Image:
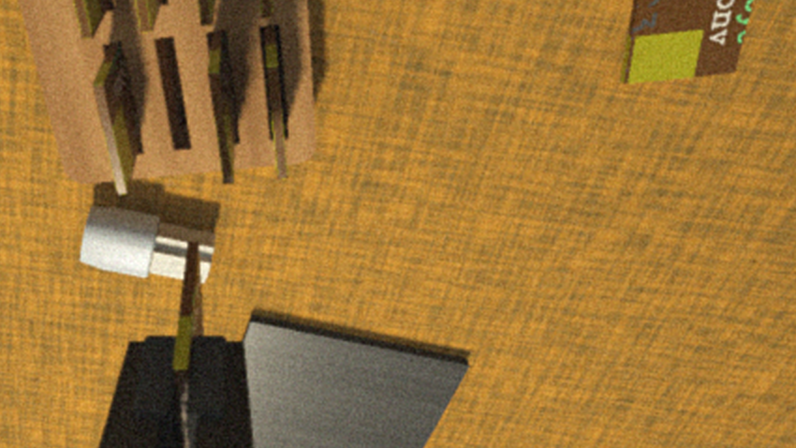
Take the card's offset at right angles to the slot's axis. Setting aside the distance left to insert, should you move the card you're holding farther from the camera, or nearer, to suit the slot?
Nearer
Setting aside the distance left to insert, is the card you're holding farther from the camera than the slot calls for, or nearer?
Farther
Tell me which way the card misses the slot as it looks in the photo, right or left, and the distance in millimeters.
Right, 9.9 millimeters
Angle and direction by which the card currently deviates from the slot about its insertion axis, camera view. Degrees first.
6° clockwise
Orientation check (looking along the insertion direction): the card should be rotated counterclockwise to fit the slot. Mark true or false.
True
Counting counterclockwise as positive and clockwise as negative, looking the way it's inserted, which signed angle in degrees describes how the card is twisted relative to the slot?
-6°
